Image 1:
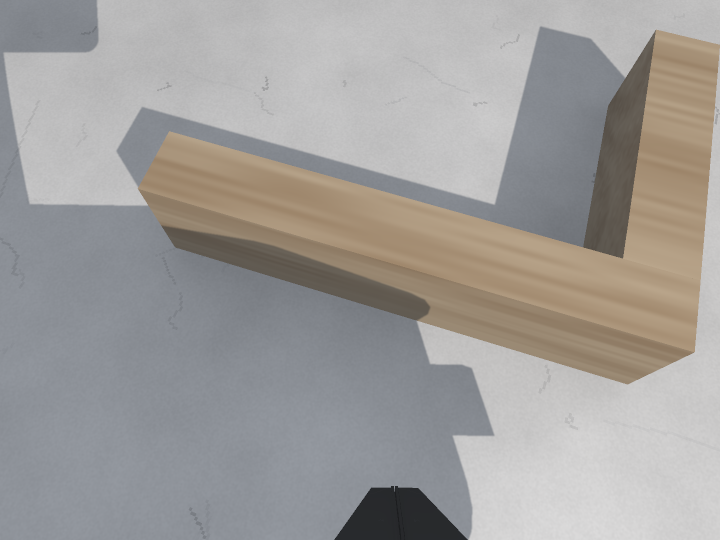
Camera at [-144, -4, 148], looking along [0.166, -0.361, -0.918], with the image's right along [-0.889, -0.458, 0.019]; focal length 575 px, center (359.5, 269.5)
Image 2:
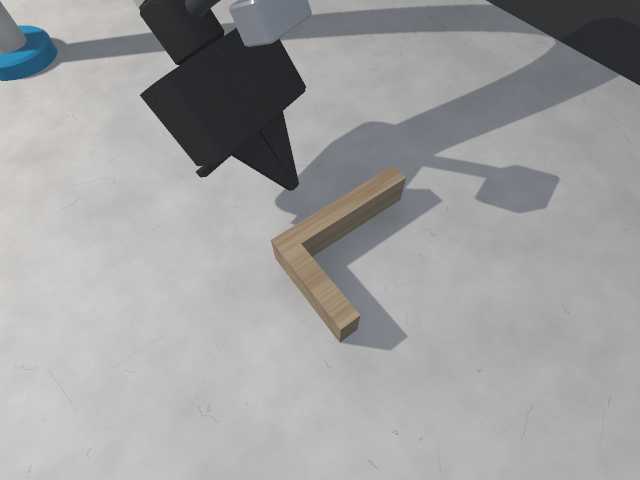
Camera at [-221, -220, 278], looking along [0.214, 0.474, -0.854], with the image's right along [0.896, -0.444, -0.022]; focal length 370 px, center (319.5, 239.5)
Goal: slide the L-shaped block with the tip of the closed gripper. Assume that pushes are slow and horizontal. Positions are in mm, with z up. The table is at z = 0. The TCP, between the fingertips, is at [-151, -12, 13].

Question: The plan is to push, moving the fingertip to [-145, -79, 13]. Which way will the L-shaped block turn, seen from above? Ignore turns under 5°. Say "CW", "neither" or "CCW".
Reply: neither

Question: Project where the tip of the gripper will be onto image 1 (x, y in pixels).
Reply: [484, 241]

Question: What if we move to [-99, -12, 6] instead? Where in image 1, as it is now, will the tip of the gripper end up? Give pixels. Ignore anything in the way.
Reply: [199, 391]

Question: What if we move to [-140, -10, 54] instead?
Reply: [341, 467]

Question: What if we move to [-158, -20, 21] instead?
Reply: [441, 476]

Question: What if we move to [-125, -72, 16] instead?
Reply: [405, 226]
